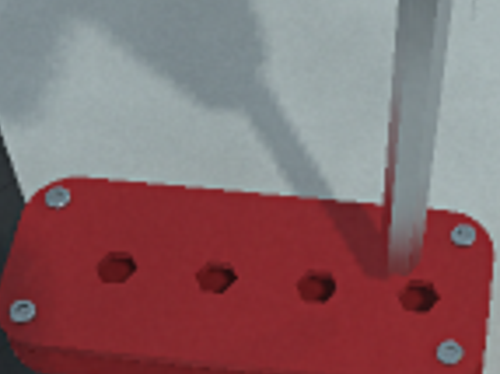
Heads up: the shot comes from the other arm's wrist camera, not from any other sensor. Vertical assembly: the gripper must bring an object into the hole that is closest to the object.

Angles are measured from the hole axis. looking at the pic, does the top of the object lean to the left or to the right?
right
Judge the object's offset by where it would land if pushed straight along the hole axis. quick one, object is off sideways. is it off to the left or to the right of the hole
to the left
